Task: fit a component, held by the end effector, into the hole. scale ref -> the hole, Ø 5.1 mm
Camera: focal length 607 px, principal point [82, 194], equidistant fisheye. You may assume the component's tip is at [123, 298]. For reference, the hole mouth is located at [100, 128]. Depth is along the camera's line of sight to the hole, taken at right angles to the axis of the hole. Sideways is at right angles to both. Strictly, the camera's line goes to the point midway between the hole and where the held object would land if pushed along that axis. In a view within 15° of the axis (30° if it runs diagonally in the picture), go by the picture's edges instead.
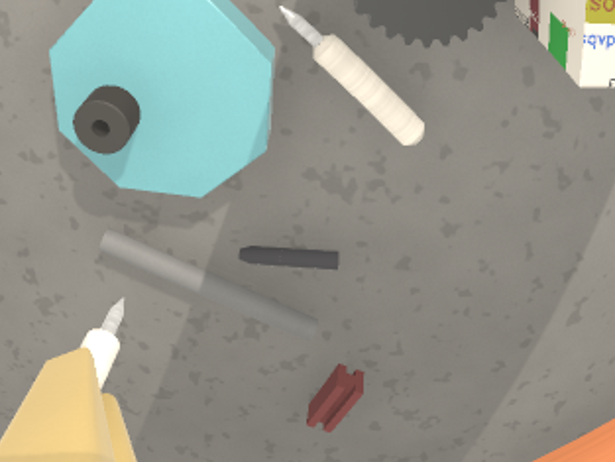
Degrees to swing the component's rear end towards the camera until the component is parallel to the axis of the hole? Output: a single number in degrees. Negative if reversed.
0
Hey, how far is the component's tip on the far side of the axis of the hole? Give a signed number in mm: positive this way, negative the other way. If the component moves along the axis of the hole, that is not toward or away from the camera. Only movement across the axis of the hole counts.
25.3
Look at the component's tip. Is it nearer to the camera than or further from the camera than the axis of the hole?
further
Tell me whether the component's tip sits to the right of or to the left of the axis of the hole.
right
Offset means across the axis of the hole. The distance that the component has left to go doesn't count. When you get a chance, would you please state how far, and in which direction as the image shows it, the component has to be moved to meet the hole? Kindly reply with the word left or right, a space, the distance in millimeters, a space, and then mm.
left 27.0 mm
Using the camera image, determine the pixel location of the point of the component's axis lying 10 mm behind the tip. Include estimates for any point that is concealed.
[110, 324]
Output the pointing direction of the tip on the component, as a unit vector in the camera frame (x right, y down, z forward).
[0.36, -0.54, 0.76]
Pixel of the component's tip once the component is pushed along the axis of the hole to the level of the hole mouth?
[150, 239]
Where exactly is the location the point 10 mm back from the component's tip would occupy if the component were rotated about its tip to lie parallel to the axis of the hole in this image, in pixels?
[110, 324]
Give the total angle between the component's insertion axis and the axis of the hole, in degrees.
0 deg
